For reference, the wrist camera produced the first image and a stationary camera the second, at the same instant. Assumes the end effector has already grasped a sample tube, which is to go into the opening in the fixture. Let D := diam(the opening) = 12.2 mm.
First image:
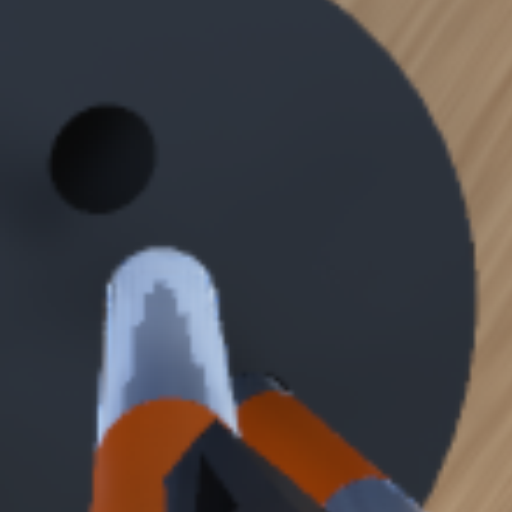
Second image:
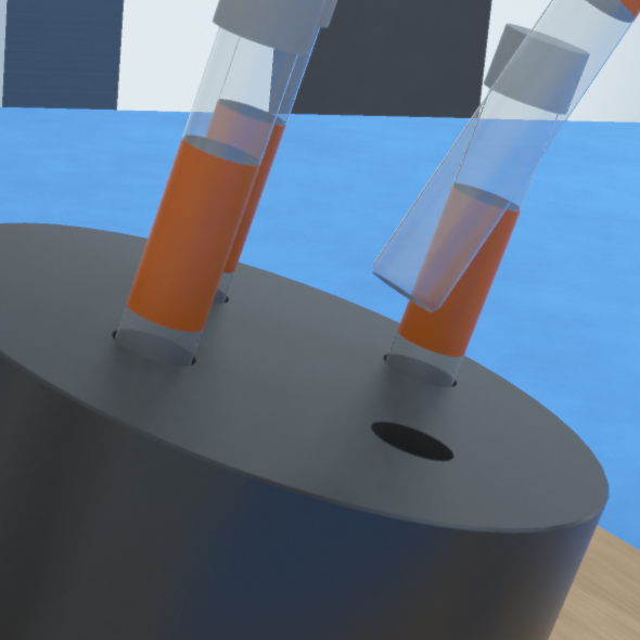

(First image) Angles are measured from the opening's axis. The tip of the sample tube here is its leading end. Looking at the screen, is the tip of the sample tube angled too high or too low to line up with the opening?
Too low

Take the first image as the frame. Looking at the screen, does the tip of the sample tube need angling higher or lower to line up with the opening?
Higher

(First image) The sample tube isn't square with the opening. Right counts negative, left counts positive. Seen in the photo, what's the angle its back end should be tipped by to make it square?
-20°

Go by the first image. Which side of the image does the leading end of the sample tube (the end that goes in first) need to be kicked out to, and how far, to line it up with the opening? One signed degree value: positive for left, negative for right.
20°

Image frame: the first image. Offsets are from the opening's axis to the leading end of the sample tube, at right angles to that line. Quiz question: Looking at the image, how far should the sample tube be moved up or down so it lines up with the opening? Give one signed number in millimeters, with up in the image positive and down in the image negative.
+9.7 mm

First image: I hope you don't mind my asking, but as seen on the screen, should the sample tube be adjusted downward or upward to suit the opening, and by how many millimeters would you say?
Upward, 9.7 mm

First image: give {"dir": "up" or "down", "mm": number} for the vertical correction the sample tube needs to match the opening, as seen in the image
{"dir": "up", "mm": 9.7}
